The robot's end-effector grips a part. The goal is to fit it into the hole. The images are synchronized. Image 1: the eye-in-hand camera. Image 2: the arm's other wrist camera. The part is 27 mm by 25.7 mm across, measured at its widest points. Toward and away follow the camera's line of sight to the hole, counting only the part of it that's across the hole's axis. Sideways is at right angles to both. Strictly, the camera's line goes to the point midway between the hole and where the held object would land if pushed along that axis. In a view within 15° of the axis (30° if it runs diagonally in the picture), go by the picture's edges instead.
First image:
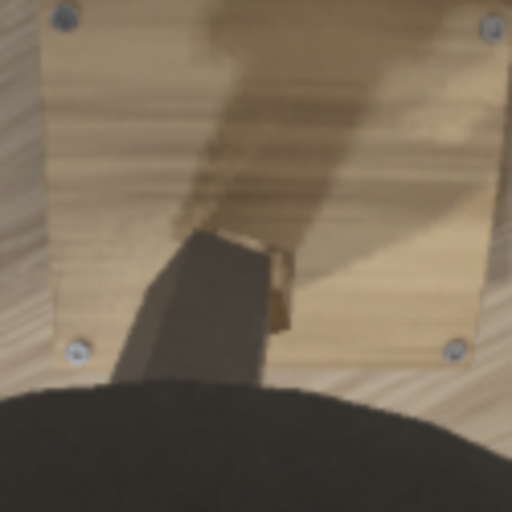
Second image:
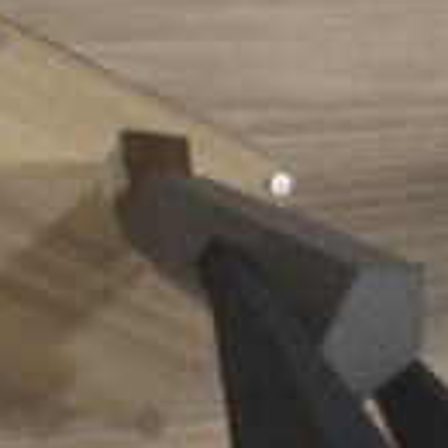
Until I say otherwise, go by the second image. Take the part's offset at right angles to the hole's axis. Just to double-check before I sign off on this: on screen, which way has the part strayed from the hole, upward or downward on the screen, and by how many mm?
Downward, 5.6 mm

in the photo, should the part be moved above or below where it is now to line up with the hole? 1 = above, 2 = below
1

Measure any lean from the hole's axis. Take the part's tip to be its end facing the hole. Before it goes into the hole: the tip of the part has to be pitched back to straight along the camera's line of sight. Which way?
Away from the lens

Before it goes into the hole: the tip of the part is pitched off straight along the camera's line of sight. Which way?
Toward the lens

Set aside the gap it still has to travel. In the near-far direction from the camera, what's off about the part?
It's too far from the camera.

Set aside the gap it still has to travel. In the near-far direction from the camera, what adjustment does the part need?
Move it nearer the camera.

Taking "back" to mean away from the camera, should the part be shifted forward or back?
forward
